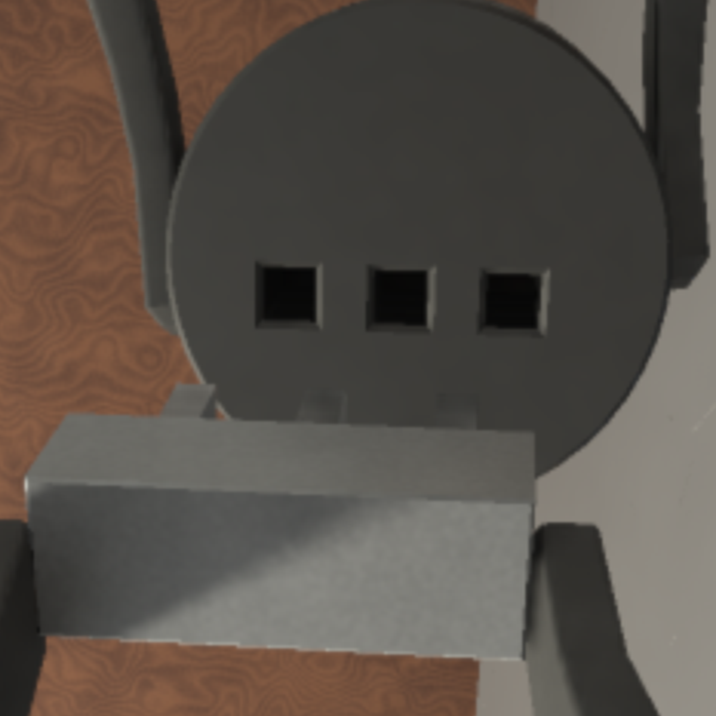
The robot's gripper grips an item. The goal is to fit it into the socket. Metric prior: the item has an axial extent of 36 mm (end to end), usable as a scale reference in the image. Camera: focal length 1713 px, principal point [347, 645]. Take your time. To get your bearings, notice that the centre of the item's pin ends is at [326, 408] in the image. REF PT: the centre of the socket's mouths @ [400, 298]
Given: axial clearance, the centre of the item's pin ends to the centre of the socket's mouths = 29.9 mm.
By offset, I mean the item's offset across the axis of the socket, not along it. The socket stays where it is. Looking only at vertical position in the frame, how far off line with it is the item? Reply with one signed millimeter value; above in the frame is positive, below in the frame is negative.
-4 mm
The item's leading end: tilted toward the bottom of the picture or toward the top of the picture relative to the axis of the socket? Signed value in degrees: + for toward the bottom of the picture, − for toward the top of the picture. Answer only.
-5
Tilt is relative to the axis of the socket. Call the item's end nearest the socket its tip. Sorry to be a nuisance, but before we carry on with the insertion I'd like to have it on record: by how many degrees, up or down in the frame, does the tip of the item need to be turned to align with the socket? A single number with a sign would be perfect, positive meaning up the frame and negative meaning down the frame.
-5°
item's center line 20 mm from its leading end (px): [301, 490]
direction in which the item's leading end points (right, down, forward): [0.09, -0.46, 0.88]
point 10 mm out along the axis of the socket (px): [396, 317]
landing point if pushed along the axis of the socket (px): [349, 339]
